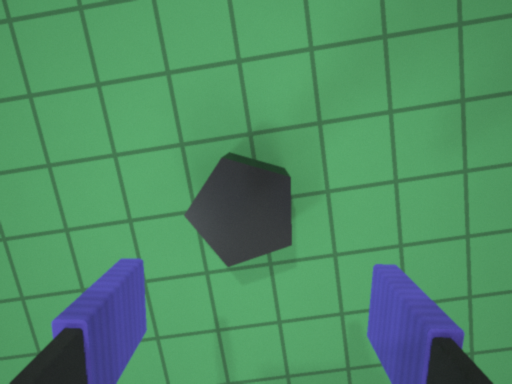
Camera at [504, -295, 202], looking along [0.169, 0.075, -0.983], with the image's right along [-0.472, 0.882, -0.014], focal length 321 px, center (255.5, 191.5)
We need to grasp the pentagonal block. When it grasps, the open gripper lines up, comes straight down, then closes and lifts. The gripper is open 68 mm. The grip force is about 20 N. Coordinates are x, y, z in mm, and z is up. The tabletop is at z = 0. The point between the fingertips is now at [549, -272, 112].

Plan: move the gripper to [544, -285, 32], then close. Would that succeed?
Yes
